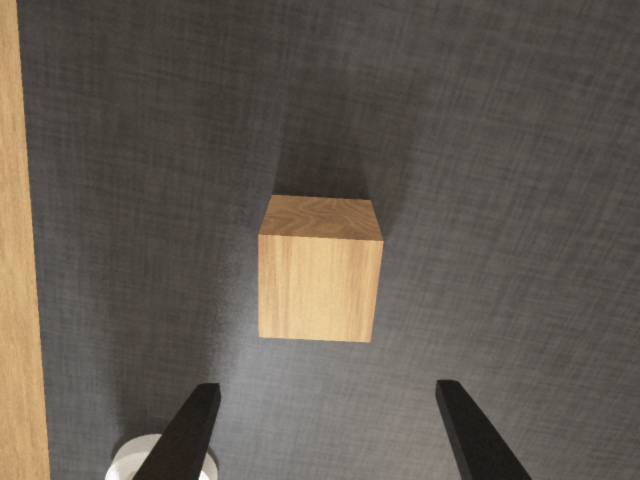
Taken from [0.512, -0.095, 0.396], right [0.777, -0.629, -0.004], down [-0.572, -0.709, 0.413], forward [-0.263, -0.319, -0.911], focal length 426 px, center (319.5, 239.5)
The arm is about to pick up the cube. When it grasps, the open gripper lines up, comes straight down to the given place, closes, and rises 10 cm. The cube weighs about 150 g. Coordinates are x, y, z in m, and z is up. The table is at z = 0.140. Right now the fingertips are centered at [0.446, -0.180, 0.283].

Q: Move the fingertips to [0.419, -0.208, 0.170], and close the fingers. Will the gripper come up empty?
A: No.

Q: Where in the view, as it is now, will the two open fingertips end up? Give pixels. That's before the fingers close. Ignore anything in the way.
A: [260, 305] and [379, 303]

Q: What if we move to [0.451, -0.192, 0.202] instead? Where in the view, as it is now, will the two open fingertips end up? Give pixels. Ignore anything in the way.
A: [276, 285] and [418, 283]

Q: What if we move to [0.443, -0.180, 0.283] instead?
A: [215, 393] and [429, 390]

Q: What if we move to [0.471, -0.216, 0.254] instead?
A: [337, 362] and [516, 359]

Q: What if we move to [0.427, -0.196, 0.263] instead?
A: [225, 400] and [407, 397]
